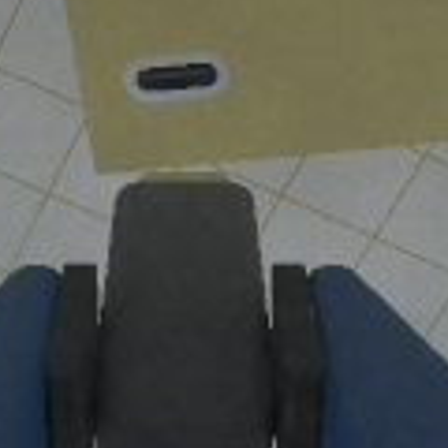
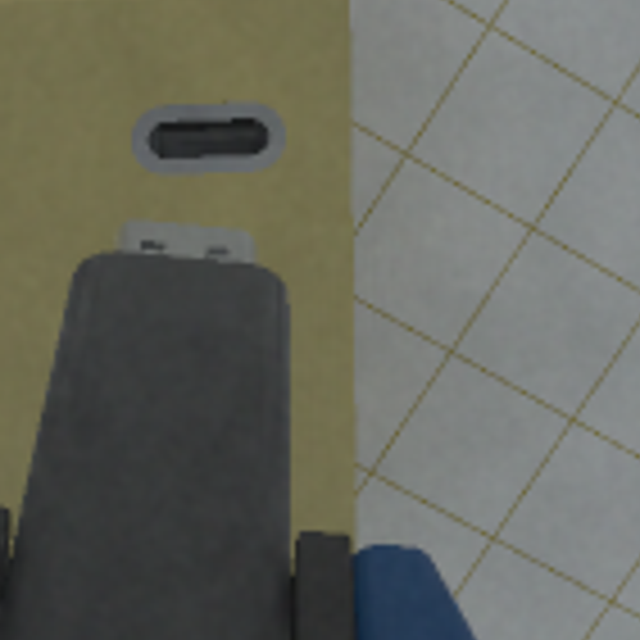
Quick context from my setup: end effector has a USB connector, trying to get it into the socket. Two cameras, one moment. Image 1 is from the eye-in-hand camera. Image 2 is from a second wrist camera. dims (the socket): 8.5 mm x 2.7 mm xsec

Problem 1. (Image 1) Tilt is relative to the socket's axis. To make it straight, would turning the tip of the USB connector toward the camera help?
Yes

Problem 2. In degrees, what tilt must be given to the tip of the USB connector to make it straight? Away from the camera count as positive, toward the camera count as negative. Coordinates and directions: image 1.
-9°

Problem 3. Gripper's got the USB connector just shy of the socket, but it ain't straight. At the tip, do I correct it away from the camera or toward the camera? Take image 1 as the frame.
Toward

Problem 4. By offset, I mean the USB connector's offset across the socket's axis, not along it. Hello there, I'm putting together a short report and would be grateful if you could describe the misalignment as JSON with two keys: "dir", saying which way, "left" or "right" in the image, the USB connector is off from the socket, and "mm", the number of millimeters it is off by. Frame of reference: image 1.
{"dir": "right", "mm": 2.0}

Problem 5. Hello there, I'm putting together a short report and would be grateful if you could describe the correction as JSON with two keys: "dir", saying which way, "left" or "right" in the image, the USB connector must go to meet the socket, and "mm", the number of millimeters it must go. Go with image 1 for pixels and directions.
{"dir": "left", "mm": 2.0}

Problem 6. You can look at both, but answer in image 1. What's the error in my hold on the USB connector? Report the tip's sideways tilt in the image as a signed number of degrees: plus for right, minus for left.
-2°

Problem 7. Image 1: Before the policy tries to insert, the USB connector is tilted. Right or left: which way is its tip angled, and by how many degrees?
Left, 2 degrees

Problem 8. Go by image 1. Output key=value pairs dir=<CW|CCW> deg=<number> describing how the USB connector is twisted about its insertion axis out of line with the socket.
dir=CW deg=7
